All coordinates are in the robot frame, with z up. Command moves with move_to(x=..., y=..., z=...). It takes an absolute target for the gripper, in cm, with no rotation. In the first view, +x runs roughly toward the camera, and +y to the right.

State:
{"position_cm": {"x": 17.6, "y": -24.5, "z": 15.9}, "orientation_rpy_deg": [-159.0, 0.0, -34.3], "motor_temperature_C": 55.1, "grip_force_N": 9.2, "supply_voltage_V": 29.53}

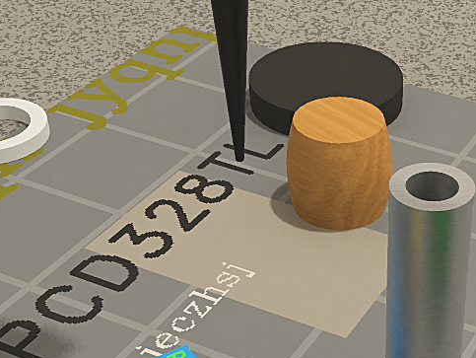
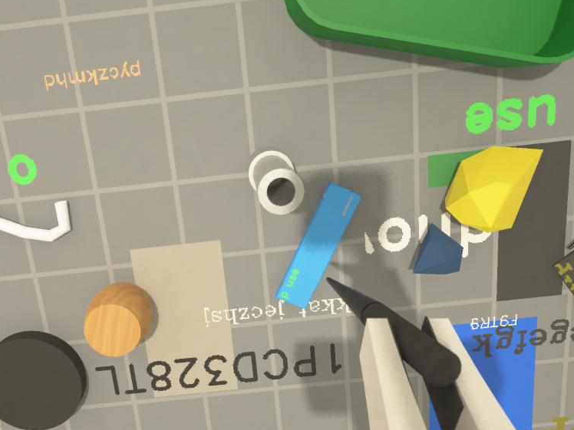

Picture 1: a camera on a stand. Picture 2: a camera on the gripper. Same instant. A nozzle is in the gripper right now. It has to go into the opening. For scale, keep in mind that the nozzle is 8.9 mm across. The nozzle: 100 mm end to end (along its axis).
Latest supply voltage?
29.53 V
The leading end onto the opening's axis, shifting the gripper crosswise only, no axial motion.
move_to(x=17.9, y=-20.5, z=15.9)
